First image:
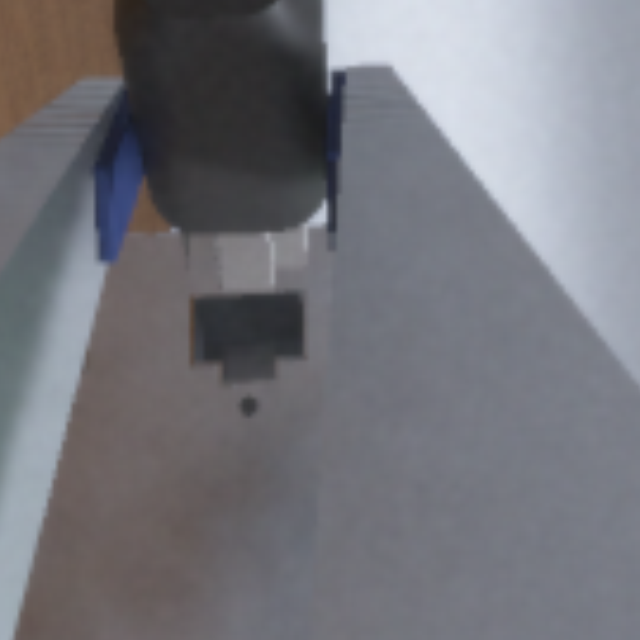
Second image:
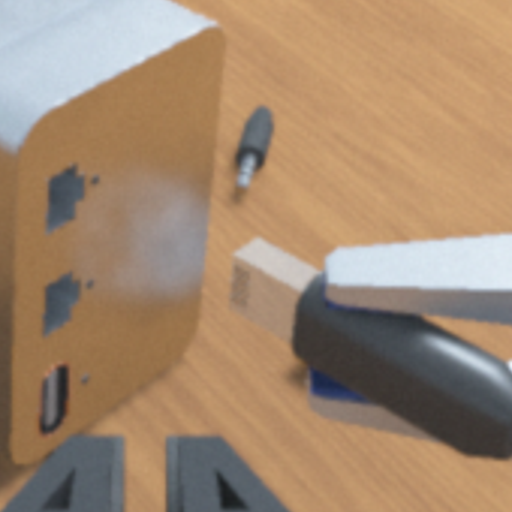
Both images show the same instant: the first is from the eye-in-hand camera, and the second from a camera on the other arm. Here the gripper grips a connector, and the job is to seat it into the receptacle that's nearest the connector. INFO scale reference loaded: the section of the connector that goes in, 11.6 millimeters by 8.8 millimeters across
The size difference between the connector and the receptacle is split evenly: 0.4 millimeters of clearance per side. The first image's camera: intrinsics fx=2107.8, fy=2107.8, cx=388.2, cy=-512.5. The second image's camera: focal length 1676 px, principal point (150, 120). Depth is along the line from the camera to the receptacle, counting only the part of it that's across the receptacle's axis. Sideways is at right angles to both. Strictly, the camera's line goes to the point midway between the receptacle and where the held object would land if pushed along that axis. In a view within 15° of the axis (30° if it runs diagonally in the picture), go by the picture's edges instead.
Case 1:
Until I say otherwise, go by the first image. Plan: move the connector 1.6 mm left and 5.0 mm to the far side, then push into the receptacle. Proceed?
Yes. It's already straight, so go ahead.
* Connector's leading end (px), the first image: (248, 236)
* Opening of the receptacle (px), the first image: (248, 327)
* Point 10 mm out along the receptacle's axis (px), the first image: (242, 295)
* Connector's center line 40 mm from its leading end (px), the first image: (224, 54)
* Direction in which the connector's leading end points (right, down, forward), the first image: [0.00, 0.65, 0.76]
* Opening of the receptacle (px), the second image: (61, 199)
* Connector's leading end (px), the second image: (242, 272)
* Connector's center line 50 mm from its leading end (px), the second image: (493, 413)
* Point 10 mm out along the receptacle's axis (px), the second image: (101, 222)
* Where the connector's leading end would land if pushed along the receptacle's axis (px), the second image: (80, 177)
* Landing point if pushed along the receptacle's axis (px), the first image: (270, 368)
